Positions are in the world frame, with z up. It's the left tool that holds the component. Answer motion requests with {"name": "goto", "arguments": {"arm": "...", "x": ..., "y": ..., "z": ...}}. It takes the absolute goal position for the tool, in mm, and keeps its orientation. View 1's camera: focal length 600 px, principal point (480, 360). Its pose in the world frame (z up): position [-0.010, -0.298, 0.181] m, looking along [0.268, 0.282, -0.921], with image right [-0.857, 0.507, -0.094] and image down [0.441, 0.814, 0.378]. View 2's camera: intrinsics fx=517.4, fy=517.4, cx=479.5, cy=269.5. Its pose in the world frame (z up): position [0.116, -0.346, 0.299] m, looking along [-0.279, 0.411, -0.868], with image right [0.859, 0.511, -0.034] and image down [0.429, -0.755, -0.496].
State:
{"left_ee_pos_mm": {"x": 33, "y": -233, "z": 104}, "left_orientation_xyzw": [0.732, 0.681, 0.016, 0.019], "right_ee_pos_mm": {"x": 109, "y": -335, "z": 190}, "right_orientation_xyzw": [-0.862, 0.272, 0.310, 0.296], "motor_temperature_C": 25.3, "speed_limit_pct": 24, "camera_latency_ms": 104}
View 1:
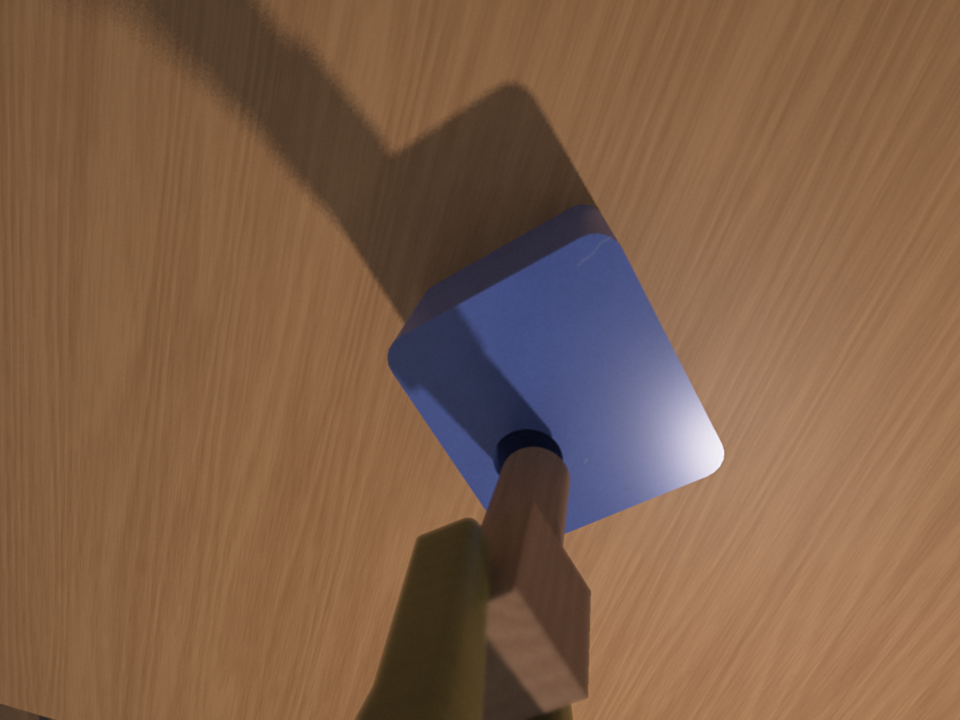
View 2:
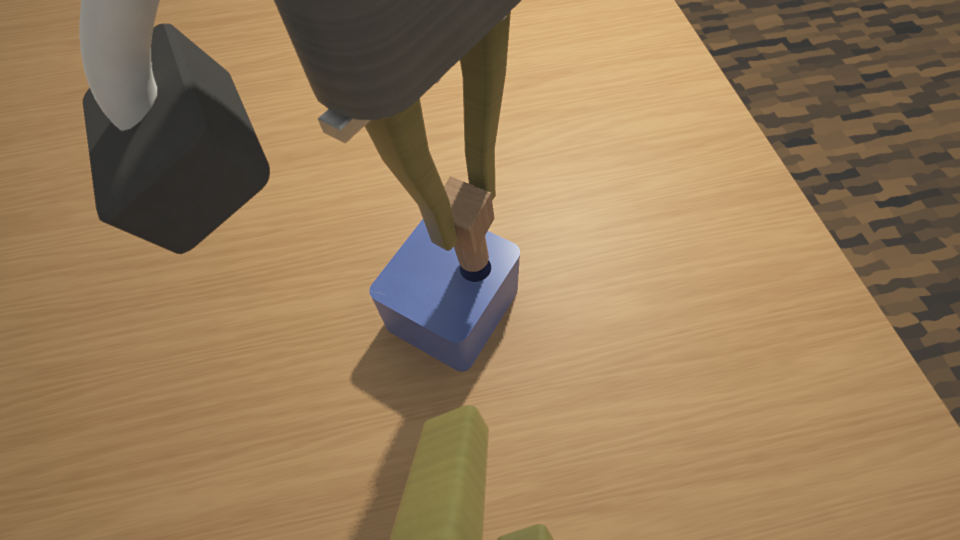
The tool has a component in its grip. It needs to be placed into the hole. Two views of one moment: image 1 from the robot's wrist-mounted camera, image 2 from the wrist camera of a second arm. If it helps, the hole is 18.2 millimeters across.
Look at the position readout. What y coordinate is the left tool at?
-233
